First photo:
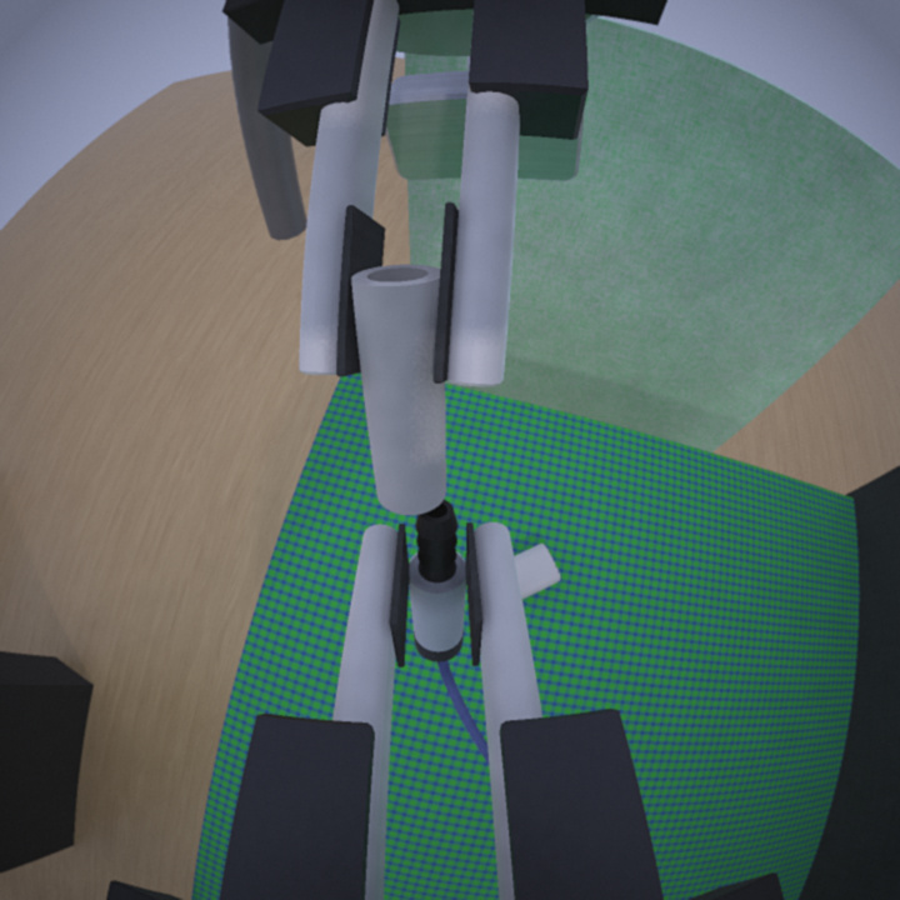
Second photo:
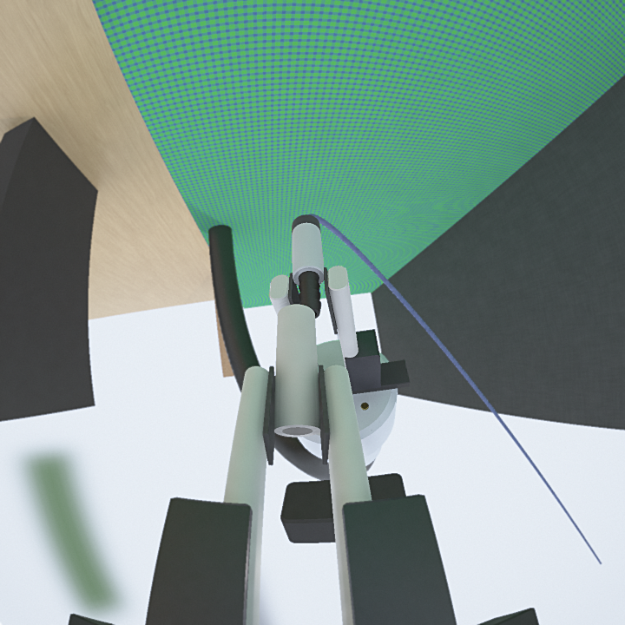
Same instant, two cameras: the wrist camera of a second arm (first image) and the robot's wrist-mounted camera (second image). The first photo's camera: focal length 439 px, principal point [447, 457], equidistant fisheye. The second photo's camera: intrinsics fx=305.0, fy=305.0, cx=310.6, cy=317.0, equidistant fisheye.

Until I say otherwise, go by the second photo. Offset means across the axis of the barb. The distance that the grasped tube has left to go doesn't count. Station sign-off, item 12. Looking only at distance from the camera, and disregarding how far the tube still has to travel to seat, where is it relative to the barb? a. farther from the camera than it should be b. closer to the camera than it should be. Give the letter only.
b
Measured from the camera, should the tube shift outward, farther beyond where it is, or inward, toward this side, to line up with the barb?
Outward
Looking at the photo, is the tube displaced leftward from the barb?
Yes
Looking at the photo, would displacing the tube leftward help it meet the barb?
No
